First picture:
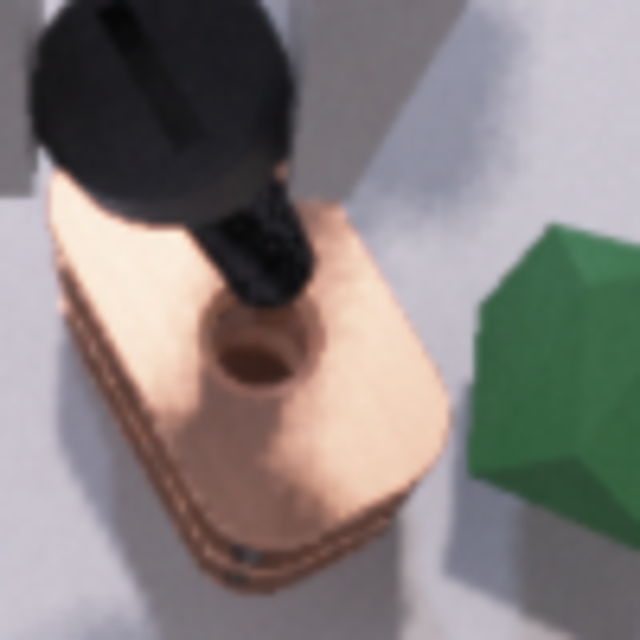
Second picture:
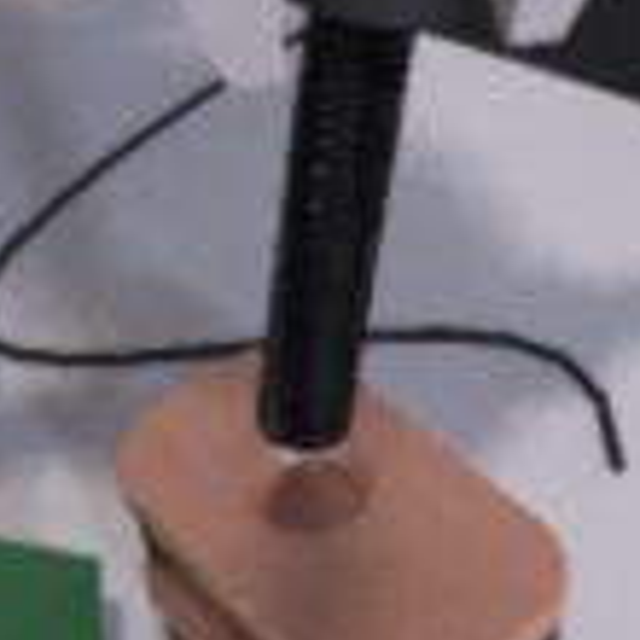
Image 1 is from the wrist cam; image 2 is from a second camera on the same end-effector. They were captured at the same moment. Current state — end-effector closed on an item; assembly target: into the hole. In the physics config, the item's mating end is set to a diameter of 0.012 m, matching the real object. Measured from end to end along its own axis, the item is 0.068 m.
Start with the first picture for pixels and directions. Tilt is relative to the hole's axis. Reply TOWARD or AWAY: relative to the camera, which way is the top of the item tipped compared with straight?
TOWARD
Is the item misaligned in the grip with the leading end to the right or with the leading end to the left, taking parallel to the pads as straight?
right
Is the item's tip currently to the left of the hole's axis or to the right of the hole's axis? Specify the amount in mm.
left, 0.8 mm
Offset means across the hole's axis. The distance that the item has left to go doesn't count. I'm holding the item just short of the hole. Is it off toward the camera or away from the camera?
It's off away from the camera.
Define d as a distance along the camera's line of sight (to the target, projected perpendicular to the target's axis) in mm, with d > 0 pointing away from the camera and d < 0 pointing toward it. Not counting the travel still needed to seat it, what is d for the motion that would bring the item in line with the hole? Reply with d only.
-4.2
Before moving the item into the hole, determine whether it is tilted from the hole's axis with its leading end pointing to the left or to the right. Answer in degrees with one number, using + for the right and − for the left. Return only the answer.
11
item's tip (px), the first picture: (269, 265)
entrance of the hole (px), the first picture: (261, 335)
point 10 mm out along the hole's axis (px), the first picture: (266, 312)
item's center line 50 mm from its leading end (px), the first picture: (191, 138)
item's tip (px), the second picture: (302, 424)
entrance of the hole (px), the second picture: (308, 485)
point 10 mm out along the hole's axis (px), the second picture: (301, 432)
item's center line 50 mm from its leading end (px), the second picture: (357, 48)
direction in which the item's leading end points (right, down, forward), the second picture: [-0.21, 0.74, 0.64]
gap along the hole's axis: 15.9 mm
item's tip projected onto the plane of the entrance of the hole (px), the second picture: (315, 509)
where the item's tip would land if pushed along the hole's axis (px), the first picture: (261, 305)
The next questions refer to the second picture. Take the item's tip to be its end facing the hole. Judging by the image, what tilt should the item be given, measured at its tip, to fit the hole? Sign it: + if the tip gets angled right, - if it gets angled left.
12°
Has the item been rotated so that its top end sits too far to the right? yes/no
yes
